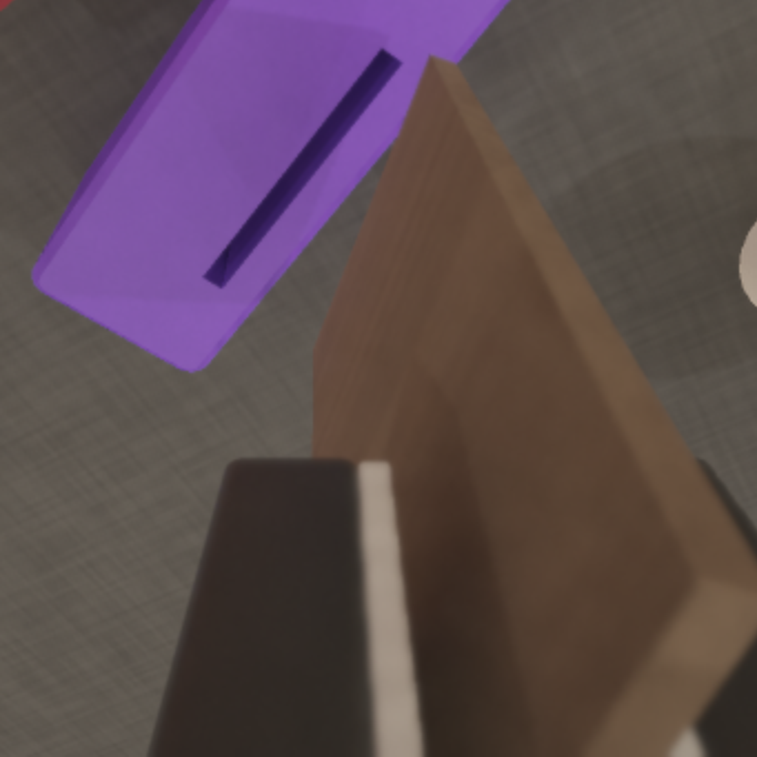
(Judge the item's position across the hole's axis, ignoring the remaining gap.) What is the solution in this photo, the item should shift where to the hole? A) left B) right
A
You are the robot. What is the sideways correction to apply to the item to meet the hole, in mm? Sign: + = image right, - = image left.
-11.9 mm
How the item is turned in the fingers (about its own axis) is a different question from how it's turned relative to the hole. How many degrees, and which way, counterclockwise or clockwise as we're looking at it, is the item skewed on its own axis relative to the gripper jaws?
18.9 degrees clockwise
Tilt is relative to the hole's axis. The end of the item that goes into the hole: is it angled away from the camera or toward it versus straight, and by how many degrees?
Away from the camera, 4.7°
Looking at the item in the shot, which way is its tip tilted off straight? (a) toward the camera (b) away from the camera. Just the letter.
b
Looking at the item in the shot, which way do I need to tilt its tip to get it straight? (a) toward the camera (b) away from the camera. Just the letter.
a
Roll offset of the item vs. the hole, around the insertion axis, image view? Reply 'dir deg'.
ccw 17.0
